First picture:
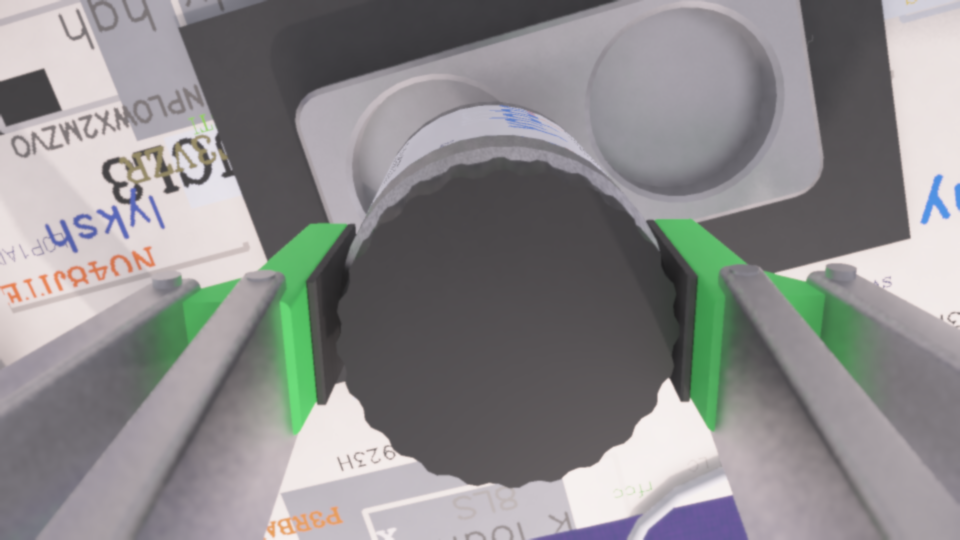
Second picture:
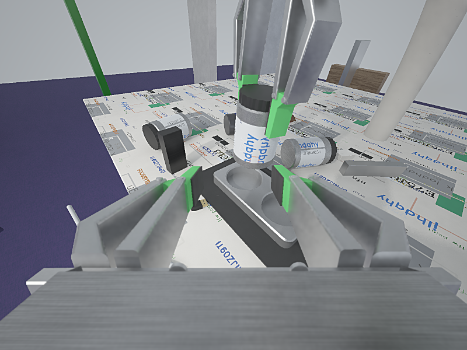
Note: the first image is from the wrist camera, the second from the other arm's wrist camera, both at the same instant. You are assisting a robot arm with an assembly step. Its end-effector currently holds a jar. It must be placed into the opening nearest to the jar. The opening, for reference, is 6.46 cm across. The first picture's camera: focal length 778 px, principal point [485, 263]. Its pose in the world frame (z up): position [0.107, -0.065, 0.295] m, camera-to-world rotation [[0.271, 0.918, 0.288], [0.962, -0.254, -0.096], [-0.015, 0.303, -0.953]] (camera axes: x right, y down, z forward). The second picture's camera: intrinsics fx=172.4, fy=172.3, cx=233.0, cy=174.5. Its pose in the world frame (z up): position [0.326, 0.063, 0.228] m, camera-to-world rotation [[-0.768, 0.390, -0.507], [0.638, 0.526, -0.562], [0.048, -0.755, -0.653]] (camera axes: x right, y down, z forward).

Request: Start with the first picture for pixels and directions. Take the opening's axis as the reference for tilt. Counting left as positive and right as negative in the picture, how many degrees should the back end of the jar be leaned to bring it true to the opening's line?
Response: 2°

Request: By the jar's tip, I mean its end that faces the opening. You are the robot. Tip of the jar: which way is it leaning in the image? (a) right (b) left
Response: b

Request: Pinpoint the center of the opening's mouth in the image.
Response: [441, 172]

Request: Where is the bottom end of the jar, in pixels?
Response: [490, 210]

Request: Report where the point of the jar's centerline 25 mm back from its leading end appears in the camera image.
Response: [493, 233]

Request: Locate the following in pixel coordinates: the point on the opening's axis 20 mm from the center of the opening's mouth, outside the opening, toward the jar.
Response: [437, 184]

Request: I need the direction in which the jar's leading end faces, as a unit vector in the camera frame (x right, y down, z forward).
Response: [-0.03, -0.30, 0.95]

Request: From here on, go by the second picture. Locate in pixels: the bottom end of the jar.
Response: [252, 156]

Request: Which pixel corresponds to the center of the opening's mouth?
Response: [244, 176]

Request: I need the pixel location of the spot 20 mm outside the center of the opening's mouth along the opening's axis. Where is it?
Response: [245, 167]

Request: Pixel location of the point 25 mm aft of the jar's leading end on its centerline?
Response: [255, 143]

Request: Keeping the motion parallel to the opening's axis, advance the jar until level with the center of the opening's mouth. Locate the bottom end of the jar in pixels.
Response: [249, 182]

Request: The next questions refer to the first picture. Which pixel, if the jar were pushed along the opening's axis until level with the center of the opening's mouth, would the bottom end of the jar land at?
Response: [491, 173]
